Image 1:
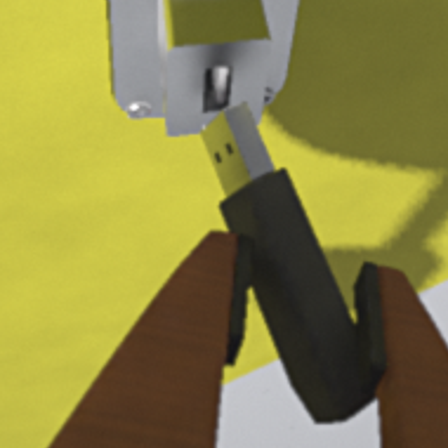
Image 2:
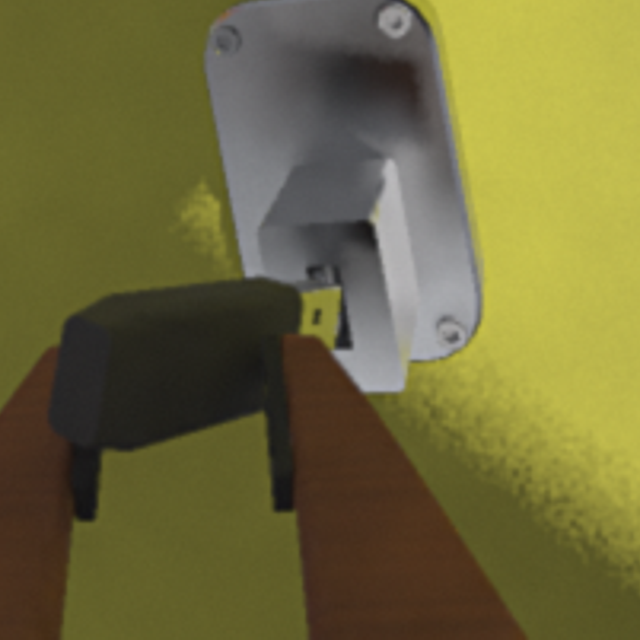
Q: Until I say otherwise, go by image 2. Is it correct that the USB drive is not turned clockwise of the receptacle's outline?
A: No
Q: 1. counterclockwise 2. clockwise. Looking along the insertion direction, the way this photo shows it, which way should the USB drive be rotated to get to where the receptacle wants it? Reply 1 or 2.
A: 1
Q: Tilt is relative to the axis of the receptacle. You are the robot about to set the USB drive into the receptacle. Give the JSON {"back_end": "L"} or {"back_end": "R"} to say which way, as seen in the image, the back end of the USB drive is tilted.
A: {"back_end": "L"}
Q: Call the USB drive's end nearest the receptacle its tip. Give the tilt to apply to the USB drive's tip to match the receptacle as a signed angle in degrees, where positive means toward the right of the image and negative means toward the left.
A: -26°
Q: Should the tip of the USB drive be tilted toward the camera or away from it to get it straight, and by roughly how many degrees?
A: Toward the camera, 13°
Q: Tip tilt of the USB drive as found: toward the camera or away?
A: As found, the tip is tilted 13° away from the camera.
